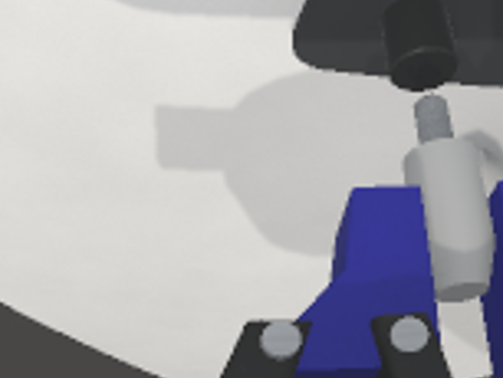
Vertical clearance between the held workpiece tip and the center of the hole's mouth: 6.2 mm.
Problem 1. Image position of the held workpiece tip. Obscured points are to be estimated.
x=429, y=101
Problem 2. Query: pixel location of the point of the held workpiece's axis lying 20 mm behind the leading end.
x=448, y=208
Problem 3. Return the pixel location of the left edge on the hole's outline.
x=406, y=75
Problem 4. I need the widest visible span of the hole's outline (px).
36 px
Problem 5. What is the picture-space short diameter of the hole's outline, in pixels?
21 px
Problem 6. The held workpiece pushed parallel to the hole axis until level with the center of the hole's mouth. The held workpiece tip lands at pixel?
x=423, y=71
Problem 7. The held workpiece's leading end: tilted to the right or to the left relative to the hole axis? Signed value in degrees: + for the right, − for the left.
0.0
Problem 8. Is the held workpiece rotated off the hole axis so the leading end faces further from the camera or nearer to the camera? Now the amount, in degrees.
0.0°
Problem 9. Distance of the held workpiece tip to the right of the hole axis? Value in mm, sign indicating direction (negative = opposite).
-0.1
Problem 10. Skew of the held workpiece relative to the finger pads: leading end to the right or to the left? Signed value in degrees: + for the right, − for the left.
0.0
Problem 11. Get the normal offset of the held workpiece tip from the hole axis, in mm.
0.1 mm
